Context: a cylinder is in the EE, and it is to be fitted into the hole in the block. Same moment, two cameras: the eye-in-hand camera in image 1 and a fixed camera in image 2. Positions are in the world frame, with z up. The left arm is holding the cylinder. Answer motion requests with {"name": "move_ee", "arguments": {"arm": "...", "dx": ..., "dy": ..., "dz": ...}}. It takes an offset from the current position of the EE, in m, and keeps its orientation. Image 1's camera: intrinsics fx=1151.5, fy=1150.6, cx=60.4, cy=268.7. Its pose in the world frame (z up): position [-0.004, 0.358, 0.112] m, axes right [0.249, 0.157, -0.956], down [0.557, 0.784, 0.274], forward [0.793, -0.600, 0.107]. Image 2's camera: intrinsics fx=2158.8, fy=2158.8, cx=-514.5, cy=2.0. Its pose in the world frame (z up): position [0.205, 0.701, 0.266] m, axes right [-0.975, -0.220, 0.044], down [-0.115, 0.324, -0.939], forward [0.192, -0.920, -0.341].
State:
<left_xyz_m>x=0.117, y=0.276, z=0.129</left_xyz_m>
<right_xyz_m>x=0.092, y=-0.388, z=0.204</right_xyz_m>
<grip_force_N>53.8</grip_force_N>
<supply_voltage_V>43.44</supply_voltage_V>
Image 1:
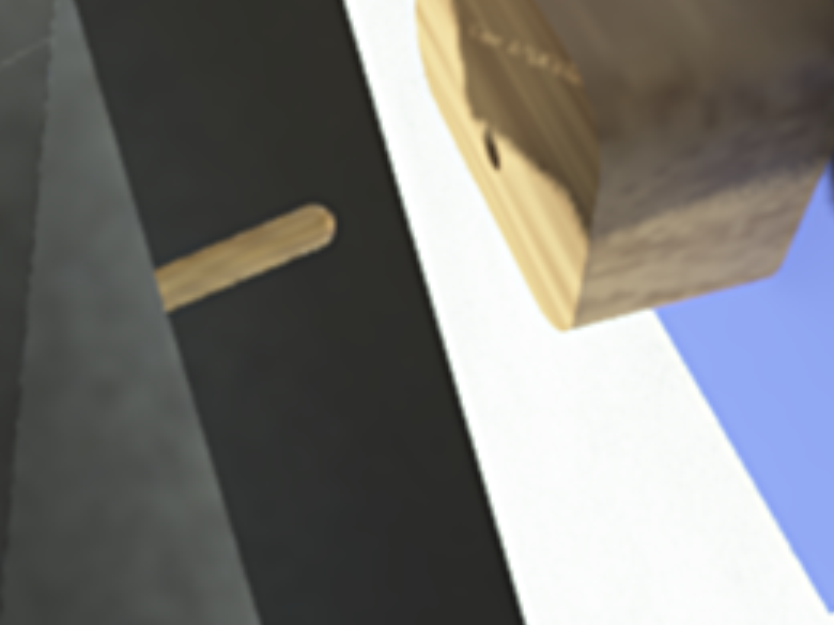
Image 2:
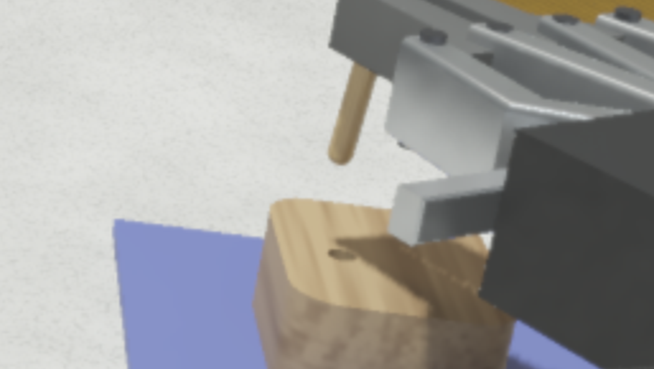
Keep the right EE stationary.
{"name": "move_ee", "arguments": {"arm": "right", "dx": 0.000, "dy": 0.000, "dz": 0.000}}
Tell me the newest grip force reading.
53.8 N
